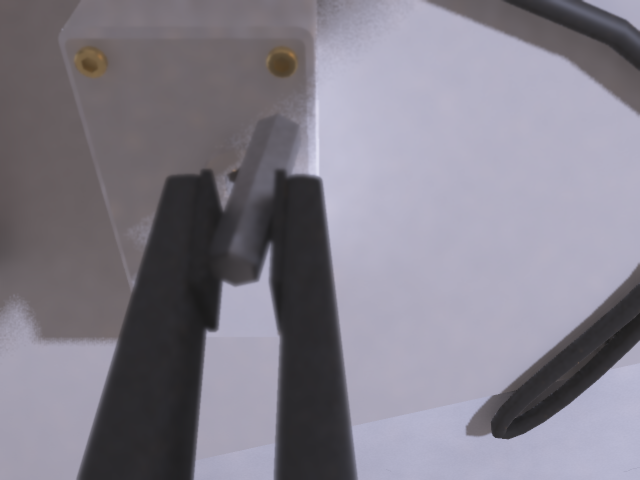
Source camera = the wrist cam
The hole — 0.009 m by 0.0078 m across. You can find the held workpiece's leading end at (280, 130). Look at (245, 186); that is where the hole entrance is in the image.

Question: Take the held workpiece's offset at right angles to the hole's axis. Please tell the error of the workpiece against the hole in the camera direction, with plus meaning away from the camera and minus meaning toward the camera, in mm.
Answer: -19 mm

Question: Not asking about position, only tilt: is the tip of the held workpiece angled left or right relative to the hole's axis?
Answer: Right

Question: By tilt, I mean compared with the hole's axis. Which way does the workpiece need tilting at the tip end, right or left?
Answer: Left

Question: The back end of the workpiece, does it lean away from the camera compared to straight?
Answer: Yes

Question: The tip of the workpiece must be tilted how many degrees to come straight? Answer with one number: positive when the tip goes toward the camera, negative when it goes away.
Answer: -10°

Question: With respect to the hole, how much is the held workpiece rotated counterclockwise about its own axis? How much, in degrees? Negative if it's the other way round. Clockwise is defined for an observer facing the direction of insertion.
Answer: 0

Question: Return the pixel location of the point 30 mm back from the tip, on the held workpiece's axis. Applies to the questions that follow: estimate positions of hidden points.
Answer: (232, 269)

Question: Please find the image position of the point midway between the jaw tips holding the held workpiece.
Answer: (249, 199)

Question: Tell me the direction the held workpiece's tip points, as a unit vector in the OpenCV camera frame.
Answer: [0.18, -0.76, 0.63]

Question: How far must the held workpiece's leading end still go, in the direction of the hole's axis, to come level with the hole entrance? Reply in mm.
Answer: 7 mm

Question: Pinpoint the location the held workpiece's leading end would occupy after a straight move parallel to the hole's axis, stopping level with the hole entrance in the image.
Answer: (282, 106)

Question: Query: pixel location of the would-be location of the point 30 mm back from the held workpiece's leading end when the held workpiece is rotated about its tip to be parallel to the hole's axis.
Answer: (268, 252)
